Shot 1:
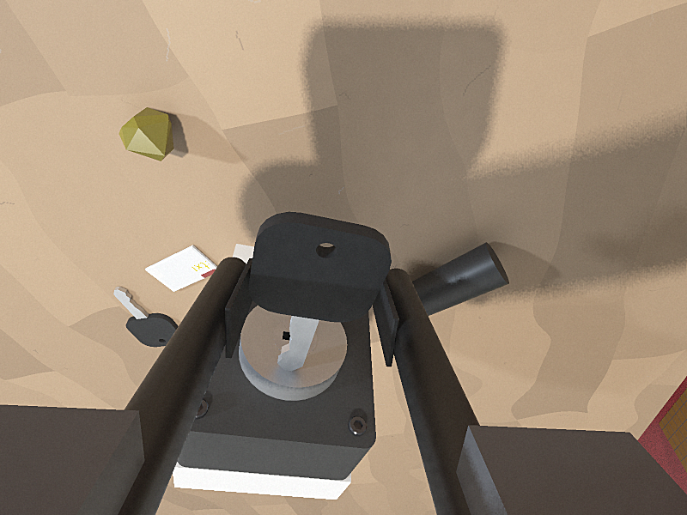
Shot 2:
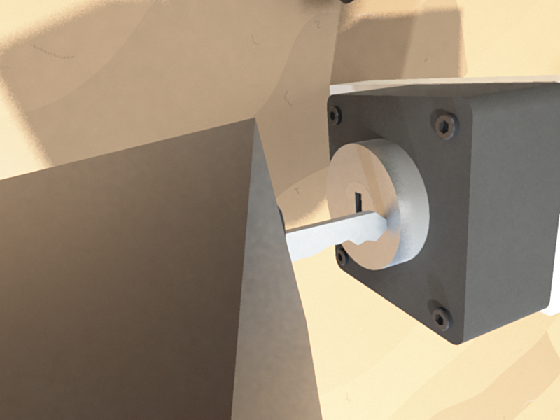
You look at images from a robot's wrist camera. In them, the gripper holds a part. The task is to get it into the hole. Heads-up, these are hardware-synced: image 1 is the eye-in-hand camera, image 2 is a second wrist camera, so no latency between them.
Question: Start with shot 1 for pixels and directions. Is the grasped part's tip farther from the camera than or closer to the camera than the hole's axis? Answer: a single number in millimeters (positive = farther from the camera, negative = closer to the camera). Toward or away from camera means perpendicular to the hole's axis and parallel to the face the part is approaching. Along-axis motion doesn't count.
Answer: -10.0
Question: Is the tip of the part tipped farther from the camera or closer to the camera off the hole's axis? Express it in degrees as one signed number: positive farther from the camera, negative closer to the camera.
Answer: -1
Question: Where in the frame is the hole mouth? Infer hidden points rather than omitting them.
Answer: (295, 337)
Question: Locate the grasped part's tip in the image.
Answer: (288, 367)
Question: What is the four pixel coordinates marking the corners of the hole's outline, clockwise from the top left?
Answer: (283, 331), (308, 335), (307, 343), (282, 339)
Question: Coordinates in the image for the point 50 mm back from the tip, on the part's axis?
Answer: (330, 231)
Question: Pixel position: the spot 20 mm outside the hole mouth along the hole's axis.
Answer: (308, 294)
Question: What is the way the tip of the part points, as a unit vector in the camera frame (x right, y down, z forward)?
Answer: [-0.25, 0.71, 0.66]
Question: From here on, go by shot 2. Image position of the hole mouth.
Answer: (358, 207)
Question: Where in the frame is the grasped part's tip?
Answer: (383, 223)
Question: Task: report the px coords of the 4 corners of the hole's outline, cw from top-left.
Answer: (355, 191), (361, 193), (362, 223), (356, 220)
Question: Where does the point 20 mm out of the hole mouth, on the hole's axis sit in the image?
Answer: (284, 225)
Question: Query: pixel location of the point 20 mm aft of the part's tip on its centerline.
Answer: (304, 243)
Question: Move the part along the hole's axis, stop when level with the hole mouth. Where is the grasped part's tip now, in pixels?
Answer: (384, 222)
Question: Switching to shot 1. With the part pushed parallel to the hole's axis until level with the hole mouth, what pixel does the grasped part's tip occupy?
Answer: (288, 367)
